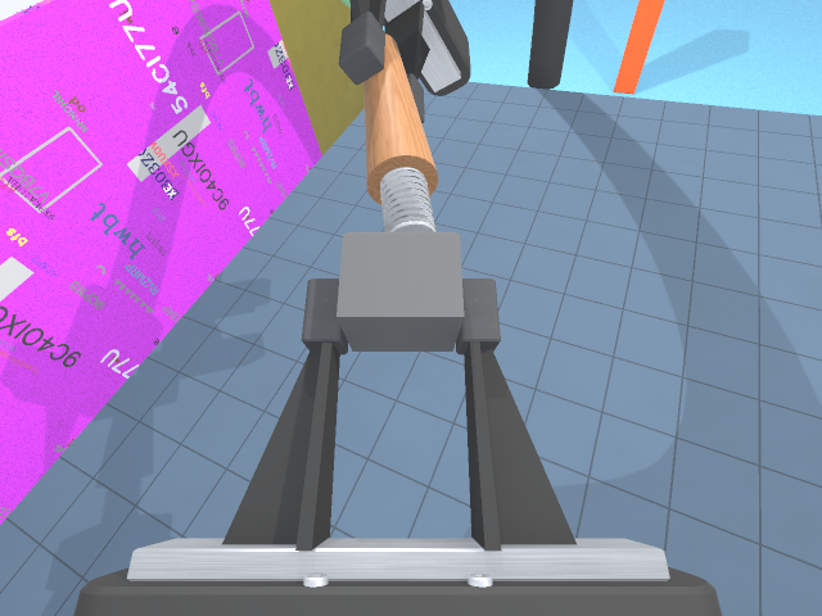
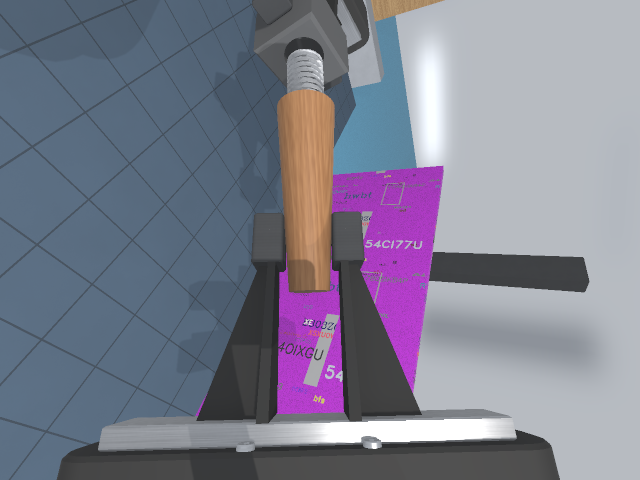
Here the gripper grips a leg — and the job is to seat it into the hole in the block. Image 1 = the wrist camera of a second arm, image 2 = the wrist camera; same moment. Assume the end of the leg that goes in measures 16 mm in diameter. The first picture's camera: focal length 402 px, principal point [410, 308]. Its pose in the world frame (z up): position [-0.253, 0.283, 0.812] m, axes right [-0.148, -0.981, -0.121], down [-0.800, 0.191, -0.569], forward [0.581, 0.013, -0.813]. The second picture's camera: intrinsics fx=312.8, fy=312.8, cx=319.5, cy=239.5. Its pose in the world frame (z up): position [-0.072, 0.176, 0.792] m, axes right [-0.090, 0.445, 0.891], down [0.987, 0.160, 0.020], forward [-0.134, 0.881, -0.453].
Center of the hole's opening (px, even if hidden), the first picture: [411, 253]
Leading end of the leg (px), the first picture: [412, 239]
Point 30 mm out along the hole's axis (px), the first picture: [411, 175]
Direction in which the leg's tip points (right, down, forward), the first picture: [0.13, 0.88, -0.46]
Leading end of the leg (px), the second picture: [305, 62]
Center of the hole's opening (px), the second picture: [304, 56]
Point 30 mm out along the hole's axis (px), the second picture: [304, 109]
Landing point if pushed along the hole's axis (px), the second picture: [304, 55]
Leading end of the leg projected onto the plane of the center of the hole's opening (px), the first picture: [412, 252]

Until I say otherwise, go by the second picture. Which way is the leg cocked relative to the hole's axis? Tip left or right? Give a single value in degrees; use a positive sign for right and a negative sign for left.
-1

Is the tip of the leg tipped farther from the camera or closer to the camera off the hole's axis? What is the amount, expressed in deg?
9° closer

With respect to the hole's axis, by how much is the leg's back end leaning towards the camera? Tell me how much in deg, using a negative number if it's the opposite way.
-9

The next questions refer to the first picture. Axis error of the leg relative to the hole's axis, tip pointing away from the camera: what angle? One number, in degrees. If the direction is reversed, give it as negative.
-4

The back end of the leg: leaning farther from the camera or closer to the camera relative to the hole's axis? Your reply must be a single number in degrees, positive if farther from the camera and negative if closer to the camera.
4
